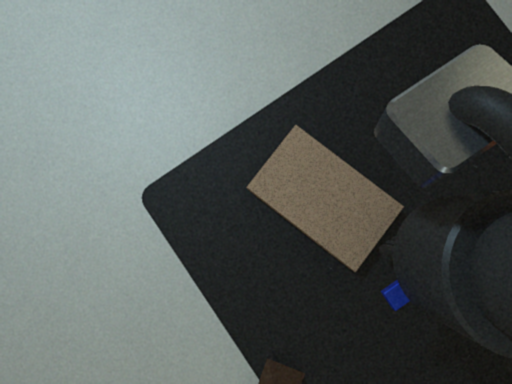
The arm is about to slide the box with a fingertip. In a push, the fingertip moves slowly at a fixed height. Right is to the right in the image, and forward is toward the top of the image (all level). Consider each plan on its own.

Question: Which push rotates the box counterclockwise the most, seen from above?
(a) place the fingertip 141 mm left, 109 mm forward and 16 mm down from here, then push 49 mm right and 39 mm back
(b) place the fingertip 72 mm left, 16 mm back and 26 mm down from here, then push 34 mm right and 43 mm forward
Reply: (b)
